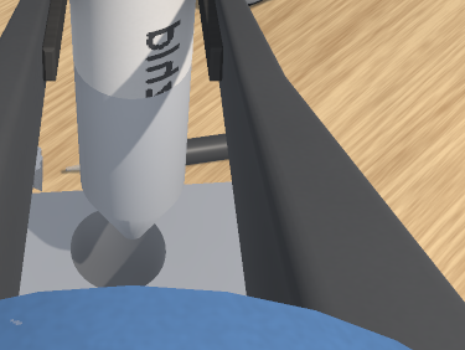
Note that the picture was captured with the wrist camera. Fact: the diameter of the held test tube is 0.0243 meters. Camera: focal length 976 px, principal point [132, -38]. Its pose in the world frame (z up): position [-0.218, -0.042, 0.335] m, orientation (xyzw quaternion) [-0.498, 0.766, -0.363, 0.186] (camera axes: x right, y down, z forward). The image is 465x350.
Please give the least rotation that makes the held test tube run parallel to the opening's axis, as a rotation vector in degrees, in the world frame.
[4, -2, 0]
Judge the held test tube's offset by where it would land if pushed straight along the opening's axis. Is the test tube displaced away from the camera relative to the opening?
No
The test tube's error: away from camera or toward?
Toward the camera.
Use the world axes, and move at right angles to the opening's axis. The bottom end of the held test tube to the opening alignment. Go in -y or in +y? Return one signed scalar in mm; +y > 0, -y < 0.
1.0
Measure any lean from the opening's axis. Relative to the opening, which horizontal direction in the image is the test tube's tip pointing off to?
Right
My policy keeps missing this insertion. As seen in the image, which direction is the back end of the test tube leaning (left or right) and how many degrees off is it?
Left, 4.4 degrees
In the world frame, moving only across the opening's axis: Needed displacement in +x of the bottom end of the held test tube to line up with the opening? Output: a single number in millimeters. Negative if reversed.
4.0
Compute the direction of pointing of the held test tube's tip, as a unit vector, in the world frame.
[-0.03, -0.07, -1.00]
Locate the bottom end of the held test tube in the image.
[132, 228]
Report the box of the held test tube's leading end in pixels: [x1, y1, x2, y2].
[120, 218, 144, 239]
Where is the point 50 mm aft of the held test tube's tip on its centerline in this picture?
[132, 97]
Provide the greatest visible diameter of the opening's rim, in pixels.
95 px
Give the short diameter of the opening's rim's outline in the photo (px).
84 px
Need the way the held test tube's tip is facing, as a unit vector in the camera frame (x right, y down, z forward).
[0.00, 0.74, 0.67]
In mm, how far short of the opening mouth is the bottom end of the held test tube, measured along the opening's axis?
14.2 mm
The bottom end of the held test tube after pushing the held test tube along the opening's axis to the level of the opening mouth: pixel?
[128, 259]
